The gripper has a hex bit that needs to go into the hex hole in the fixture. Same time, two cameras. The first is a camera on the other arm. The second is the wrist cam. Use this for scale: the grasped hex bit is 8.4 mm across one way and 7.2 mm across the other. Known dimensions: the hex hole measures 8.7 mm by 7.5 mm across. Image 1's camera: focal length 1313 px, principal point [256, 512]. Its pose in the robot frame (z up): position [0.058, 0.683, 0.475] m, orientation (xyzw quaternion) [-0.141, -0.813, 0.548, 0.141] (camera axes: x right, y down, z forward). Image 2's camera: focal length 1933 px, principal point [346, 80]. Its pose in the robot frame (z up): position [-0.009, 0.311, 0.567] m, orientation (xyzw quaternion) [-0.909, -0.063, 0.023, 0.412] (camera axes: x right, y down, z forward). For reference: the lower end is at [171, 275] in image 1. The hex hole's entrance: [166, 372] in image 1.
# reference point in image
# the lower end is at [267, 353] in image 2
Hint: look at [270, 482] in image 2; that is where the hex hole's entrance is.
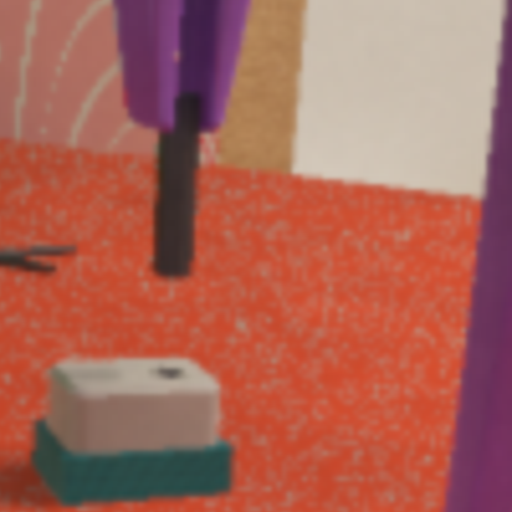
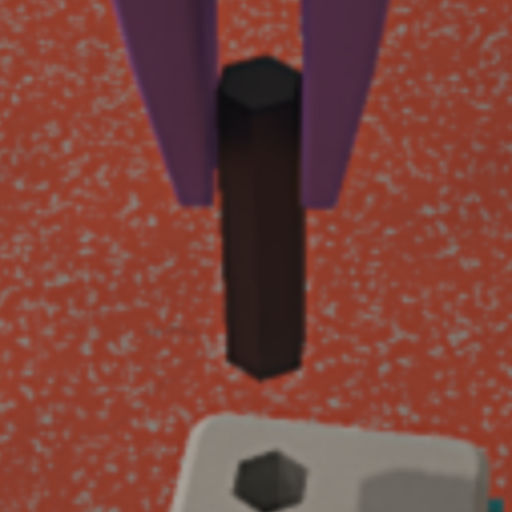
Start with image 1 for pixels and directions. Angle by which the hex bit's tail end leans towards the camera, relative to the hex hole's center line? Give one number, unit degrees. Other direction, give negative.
0
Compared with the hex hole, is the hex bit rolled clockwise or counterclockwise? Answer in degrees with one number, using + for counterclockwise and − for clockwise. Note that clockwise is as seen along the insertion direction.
0
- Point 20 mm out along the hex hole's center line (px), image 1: [171, 277]
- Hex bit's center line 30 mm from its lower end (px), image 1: [179, 121]
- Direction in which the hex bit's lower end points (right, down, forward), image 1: [-0.07, 0.93, 0.36]
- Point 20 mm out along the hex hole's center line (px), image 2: [266, 356]
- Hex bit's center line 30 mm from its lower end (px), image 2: [261, 126]
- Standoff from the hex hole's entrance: 20.3 mm
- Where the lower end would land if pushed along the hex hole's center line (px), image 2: [270, 481]
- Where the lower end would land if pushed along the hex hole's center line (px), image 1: [166, 372]
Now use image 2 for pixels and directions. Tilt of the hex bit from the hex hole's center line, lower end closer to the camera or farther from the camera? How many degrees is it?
0°
